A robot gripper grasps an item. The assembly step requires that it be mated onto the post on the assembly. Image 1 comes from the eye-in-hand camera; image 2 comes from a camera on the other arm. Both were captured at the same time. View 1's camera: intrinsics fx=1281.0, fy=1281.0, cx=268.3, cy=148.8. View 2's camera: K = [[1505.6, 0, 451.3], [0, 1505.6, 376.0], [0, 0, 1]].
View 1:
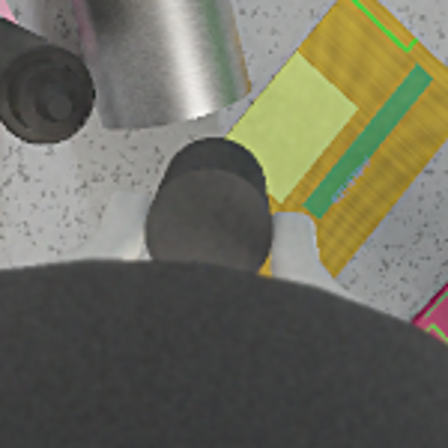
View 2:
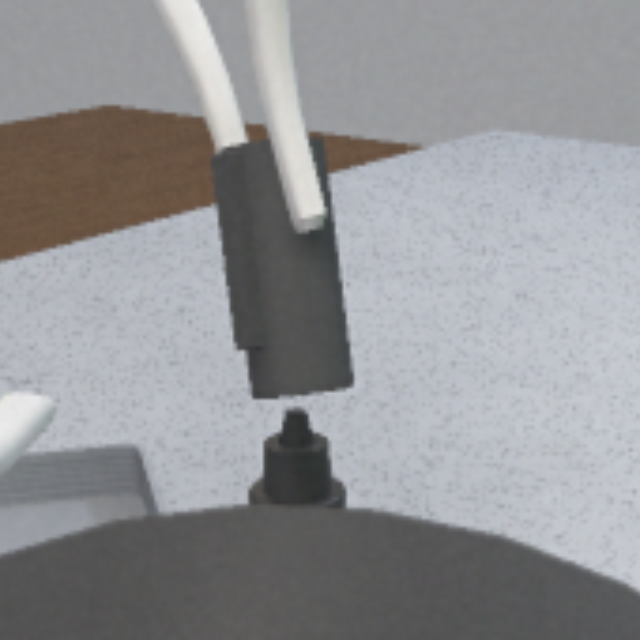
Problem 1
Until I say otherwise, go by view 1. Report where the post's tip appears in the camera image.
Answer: [60, 107]
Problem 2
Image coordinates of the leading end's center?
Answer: [214, 188]
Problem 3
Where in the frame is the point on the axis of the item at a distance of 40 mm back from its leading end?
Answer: [209, 232]
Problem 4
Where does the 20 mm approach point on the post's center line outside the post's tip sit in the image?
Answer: [83, 125]
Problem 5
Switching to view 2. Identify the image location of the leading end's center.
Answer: [303, 392]
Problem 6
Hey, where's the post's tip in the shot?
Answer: [295, 411]
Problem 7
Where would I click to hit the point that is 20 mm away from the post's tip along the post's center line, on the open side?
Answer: [293, 304]
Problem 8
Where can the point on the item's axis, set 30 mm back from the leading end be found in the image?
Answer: [279, 207]
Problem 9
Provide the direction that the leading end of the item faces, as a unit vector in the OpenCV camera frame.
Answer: [0.12, 0.99, 0.05]
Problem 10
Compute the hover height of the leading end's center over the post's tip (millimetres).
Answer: 12.7 mm
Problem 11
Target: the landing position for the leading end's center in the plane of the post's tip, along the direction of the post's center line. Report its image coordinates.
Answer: [304, 465]
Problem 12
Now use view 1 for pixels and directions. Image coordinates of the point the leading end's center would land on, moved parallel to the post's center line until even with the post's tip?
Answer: [193, 174]
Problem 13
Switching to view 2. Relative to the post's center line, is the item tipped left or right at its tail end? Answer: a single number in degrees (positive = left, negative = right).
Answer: 6
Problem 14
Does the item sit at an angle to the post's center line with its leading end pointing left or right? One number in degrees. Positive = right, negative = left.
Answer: 6
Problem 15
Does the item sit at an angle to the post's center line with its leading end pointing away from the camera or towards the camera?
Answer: Towards
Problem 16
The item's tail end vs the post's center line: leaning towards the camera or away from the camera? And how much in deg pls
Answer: Away, 17 degrees
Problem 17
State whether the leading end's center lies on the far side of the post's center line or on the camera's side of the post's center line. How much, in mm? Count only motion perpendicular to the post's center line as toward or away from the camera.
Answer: Camera's side, 25.6 mm
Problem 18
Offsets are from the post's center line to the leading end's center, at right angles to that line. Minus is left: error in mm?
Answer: 1.3 mm
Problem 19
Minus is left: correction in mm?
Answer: -1.3 mm
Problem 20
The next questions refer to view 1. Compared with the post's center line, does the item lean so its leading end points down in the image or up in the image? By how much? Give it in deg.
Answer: Down, 4 degrees
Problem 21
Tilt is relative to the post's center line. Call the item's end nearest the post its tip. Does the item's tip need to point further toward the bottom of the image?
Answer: No
